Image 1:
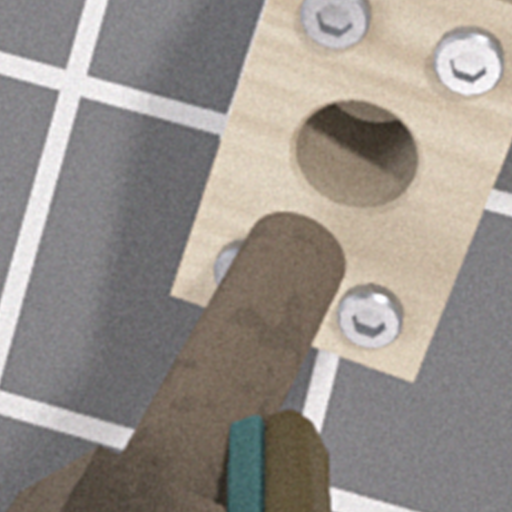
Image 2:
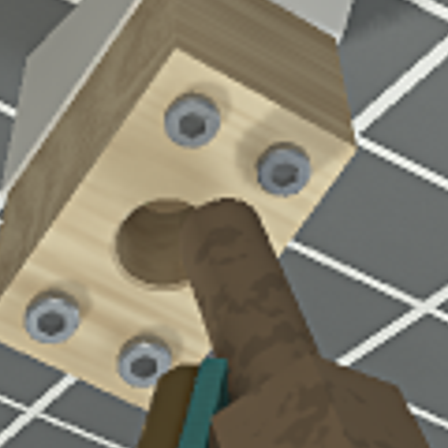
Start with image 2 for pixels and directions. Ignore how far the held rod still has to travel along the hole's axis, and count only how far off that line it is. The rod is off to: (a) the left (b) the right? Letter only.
b

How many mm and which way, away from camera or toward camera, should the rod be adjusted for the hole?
4 mm away from the camera.

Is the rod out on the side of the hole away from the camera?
No

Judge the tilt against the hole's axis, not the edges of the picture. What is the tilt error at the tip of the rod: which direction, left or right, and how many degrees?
Left, 11°
